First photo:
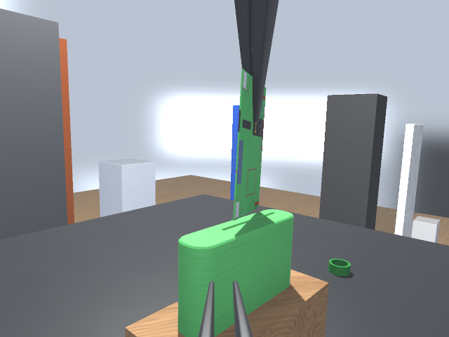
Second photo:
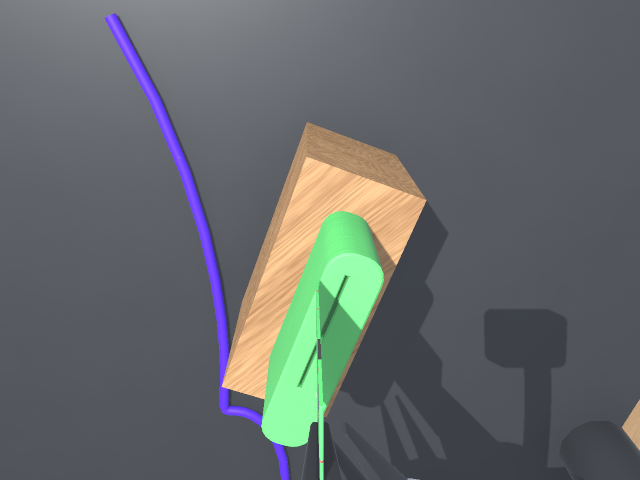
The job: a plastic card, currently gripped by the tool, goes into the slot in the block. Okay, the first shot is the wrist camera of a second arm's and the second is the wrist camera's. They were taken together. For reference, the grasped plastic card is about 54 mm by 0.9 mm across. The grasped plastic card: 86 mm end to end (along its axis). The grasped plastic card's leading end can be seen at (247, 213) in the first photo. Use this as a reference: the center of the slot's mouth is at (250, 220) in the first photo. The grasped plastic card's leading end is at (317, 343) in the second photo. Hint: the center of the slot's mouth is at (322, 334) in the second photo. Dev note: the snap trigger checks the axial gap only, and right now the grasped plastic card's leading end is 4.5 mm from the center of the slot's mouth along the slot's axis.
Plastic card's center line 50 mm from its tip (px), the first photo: (251, 136)
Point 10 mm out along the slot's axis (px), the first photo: (251, 205)
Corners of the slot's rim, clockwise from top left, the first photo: (222, 229), (272, 212), (274, 212), (224, 229)
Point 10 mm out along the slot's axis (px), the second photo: (323, 348)
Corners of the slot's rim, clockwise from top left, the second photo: (344, 277), (349, 278), (302, 387), (298, 386)
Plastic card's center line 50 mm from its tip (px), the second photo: (319, 417)
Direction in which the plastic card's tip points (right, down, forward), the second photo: [-0.02, -0.28, 0.96]
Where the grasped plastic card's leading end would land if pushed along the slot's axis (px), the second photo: (317, 337)
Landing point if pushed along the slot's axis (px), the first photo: (246, 220)
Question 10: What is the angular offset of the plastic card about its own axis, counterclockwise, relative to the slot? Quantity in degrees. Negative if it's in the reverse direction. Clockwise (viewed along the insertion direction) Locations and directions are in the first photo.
21
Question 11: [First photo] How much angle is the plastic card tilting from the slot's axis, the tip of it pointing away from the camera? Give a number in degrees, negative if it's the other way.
-5
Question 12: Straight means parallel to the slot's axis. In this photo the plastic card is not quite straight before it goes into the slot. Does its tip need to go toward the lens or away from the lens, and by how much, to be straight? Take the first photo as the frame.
Away from the lens, 5°
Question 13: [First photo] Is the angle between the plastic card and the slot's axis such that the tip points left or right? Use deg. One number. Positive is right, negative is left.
-1
